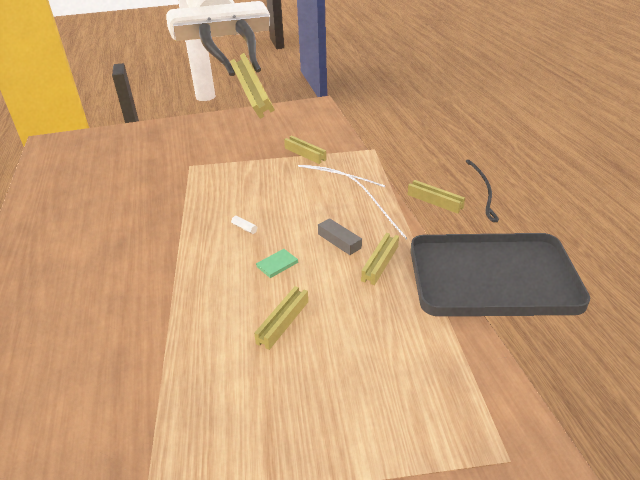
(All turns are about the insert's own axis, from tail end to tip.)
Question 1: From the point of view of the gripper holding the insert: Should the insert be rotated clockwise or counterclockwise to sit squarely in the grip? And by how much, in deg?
27° counterclockwise
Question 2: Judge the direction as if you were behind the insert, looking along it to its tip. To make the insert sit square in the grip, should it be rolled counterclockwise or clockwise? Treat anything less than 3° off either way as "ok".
Counterclockwise
